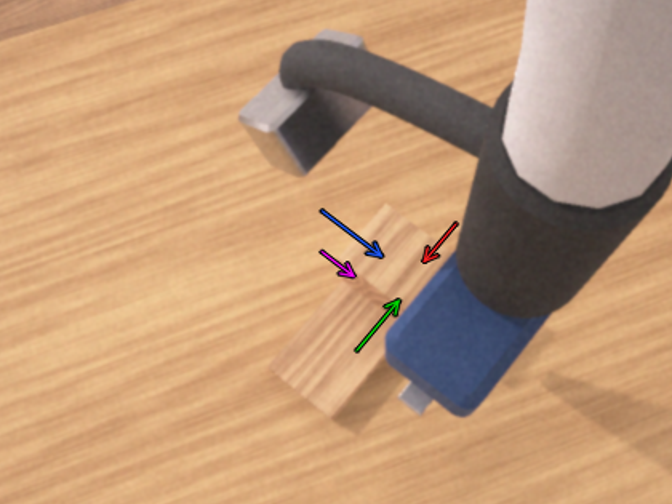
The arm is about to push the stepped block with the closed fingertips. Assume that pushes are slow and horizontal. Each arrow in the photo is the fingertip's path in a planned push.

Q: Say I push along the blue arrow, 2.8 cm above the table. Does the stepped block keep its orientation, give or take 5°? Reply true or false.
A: false
